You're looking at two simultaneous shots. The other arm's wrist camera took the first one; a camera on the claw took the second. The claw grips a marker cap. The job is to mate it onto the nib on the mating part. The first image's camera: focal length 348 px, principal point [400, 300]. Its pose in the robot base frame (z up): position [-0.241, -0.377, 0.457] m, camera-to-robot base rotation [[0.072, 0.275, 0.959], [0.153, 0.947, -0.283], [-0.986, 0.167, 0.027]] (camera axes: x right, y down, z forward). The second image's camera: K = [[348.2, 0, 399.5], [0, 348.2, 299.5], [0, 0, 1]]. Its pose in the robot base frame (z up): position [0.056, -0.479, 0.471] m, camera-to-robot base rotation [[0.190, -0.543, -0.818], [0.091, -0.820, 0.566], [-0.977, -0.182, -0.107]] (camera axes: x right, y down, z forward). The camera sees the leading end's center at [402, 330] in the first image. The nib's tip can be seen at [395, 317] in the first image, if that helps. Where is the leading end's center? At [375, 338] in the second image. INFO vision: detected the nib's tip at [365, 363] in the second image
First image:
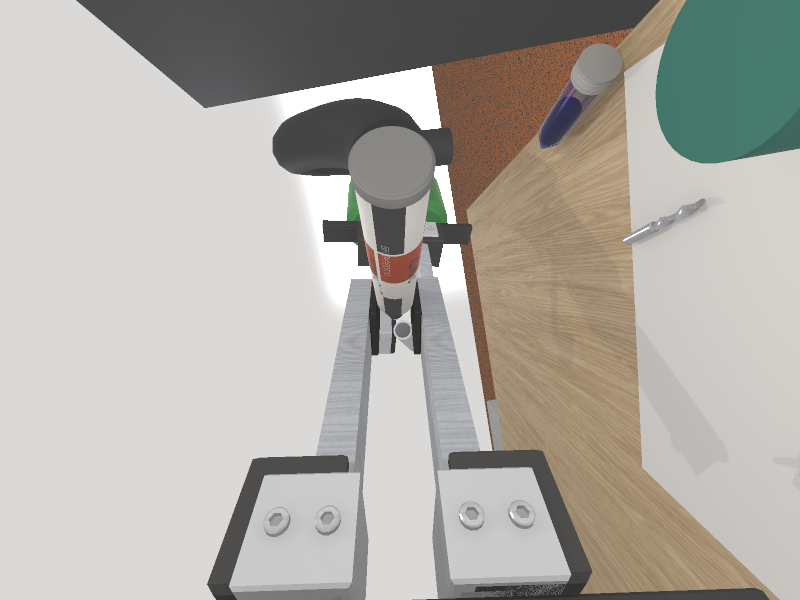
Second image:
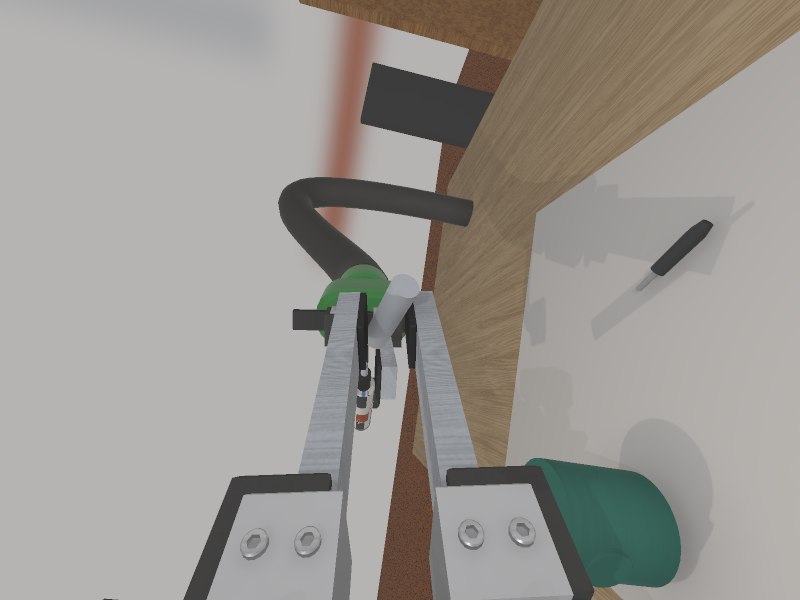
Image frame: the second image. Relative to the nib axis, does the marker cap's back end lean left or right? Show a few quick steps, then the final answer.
Leading end at [375, 338]
30 mm back along its center line: [399, 297]
If it were straight, that would be at [380, 297]
The difference has a component of 18.9 px right
At about 2.93 px/mm, that's 18.9 / 2.93 = 6.5 mm
Its back end leans asin(6.5 / 30) = 13° that way, so its leading end points left
So: right
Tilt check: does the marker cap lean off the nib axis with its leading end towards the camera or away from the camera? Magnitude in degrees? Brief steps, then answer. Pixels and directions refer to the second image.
Leading end at [375, 338]
30 mm back along its center line: [399, 297]
If it were straight, that would be at [380, 297]
The difference has a component of 2.7 px away from the camera
At about 2.41 px/mm, that's 2.7 / 2.41 = 1.1 mm
Its back end leans asin(1.1 / 30) = 2° that way, so its leading end points towards the camera
So: 2° towards
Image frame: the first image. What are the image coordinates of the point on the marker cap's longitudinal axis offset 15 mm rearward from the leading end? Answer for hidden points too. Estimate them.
[408, 336]
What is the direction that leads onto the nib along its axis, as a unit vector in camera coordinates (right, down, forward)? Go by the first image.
[0.01, -0.29, -0.96]
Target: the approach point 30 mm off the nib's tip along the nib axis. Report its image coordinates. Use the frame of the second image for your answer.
[367, 333]
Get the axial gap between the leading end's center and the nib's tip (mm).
25.5
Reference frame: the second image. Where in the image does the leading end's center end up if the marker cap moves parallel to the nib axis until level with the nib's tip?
[372, 363]
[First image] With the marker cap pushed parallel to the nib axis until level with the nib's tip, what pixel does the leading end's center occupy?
[403, 317]
